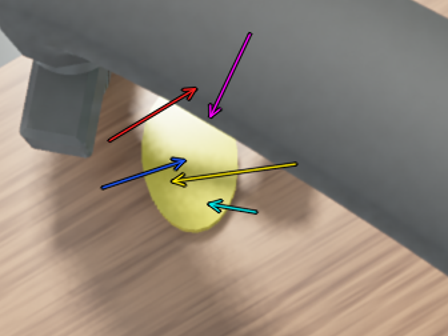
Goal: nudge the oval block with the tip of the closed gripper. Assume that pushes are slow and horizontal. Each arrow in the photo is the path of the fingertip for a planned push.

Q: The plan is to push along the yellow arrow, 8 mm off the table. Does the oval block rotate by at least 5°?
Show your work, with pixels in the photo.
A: The push goes from (295, 164) to (173, 181).
In the photo, it goes mostly left.
The center of mass is at (190, 158).
The push's line passes below the center of mass.
Pushing left, below the center of mass, turns it clockwise.
Answer: Yes
